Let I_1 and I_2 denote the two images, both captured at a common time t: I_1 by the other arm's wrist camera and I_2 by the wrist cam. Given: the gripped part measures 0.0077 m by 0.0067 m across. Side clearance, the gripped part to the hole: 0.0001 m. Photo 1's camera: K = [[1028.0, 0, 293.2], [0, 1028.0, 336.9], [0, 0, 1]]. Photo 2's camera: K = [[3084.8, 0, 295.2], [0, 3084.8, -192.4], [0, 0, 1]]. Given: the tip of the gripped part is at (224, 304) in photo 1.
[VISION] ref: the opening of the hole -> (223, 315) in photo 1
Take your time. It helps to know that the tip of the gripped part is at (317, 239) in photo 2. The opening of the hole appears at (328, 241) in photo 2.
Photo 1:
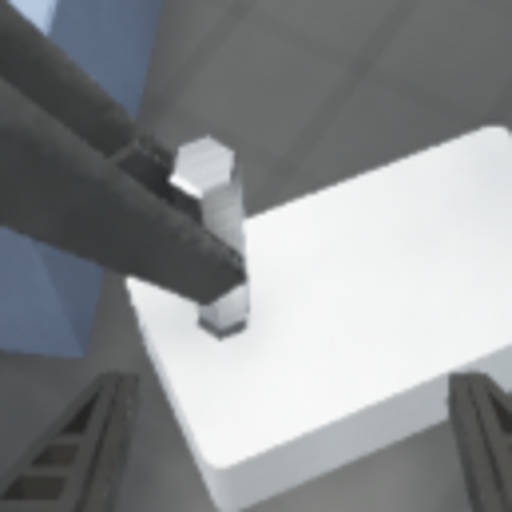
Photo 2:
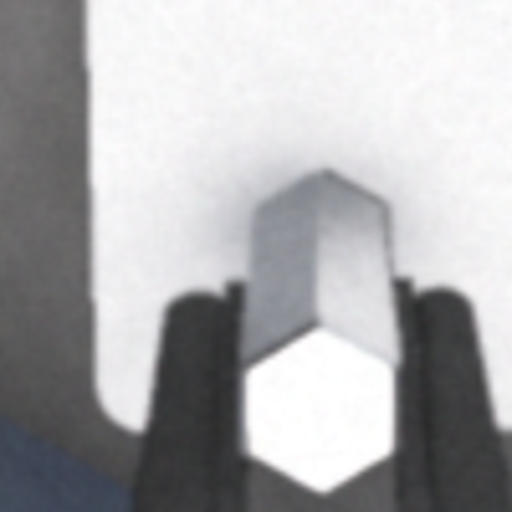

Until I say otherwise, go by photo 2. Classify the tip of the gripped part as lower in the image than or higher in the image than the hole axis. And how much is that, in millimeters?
0.5 mm higher
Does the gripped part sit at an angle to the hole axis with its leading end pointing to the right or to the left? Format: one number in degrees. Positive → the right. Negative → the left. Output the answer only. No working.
-2
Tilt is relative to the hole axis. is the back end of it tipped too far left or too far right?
right
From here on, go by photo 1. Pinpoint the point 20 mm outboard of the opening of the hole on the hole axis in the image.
(213, 240)
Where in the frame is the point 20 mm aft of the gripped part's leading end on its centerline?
(214, 233)
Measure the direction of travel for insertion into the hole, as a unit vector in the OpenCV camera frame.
[0.00, 0.43, 0.90]
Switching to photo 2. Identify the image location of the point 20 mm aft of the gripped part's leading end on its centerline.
(319, 327)
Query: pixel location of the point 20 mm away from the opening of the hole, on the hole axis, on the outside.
(316, 321)
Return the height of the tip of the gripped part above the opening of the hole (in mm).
2.0
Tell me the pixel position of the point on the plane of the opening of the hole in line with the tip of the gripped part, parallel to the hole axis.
(318, 232)
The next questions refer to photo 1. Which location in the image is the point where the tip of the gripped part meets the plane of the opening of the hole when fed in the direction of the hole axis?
(225, 311)
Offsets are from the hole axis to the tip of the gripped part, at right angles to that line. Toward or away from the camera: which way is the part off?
Away from the camera
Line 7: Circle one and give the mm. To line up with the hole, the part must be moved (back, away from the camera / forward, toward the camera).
Forward, toward the camera, 0.6 mm
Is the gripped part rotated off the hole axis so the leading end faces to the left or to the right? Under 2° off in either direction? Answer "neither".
neither
